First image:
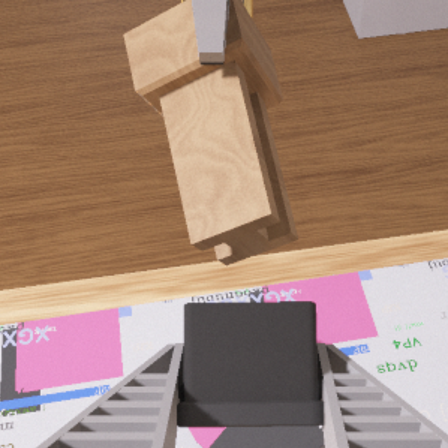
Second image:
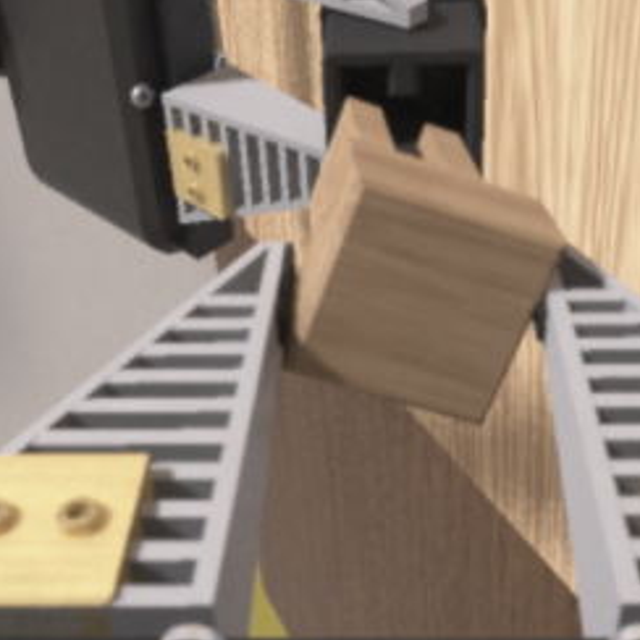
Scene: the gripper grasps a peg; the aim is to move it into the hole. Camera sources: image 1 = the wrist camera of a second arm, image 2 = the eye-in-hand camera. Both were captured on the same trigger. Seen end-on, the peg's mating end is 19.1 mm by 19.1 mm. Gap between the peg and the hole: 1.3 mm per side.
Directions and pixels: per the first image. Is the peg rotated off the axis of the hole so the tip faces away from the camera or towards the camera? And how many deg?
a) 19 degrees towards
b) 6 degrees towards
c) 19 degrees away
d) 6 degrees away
b

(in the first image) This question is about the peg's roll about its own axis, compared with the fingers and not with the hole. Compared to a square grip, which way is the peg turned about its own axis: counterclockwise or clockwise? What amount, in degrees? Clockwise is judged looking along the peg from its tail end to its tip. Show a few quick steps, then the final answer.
Across its tip, its midline runs from x=210, y=255 to x=285, y=227
Square in the fingers, that would run from x=205, y=250 to x=288, y=233
So it's rolled about 22° clockwise
Final answer: 22 degrees clockwise

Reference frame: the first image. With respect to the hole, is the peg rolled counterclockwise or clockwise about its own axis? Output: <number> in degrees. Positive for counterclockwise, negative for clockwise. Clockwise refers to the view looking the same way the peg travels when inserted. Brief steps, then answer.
Across its tip, its midline runs from x=210, y=255 to x=285, y=227
Matched to the hole, that would run from x=205, y=250 to x=288, y=233
So it's rolled about 23° clockwise
Final answer: -23

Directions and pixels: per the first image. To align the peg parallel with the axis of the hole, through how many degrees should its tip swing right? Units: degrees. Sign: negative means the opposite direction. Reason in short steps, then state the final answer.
Tip at x=247, y=242
30 mm back along its center line: x=219, y=123
If it were straight, that would be at x=245, y=113
The difference has a component of 25.8 px left
At about 4.31 px/mm, that's 25.8 / 4.31 = 6.0 mm
Its tail end leans asin(6.0 / 30) = 12° that way, so its tip points right
Final answer: -12

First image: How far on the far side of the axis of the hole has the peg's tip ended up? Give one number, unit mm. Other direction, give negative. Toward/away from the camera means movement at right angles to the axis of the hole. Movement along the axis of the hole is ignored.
-3.7

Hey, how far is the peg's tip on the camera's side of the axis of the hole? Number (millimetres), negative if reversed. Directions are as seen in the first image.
3.7
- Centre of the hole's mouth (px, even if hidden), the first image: x=248, y=312
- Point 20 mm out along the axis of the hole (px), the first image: x=247, y=227
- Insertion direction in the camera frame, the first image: [0.02, 1.00, -0.06]
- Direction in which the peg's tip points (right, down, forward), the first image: [0.22, 0.96, -0.17]
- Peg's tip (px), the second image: x=382, y=169
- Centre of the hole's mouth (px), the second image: x=404, y=125
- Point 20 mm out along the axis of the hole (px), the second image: x=405, y=184
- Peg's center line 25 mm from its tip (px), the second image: x=399, y=225
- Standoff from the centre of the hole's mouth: 15.5 mm
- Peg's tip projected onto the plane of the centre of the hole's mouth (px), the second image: x=383, y=124
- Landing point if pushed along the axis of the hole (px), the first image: x=248, y=310
